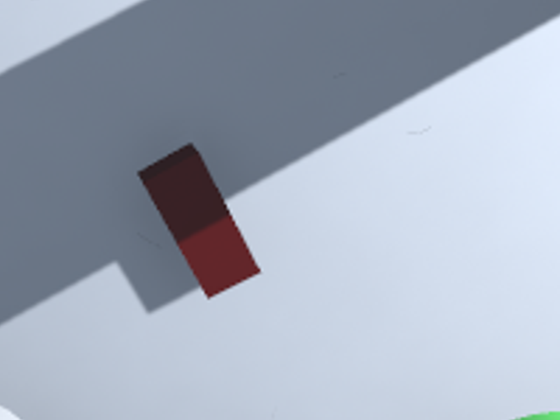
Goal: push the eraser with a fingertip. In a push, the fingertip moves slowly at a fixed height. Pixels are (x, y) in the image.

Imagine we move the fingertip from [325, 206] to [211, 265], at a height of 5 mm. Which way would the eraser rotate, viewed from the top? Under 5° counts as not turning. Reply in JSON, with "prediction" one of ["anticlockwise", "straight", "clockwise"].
{"prediction": "clockwise"}
